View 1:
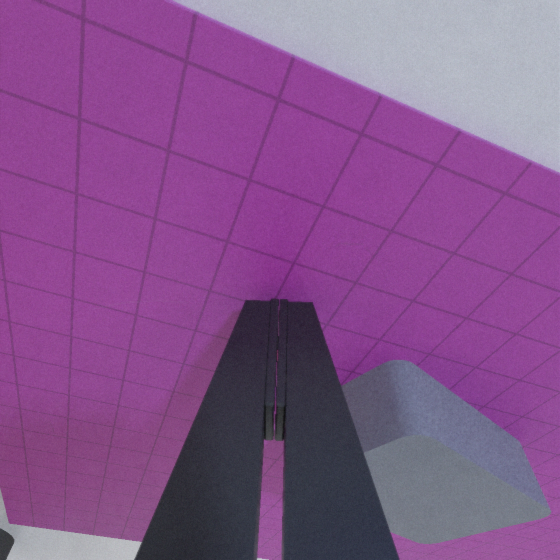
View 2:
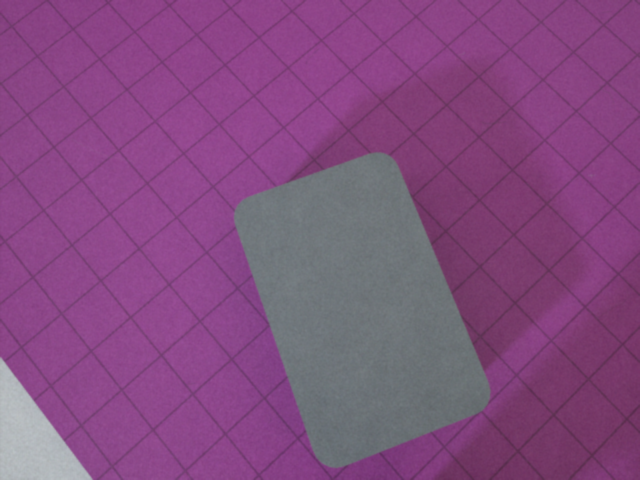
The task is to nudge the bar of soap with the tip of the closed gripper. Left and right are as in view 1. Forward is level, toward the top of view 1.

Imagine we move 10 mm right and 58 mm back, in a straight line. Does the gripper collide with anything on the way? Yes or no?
Yes

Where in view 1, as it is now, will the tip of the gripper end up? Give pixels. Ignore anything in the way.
(305, 421)

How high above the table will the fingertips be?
5 mm

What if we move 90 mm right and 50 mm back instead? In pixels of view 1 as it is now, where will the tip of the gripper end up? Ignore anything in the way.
(522, 416)

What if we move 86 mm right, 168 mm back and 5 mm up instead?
(432, 534)
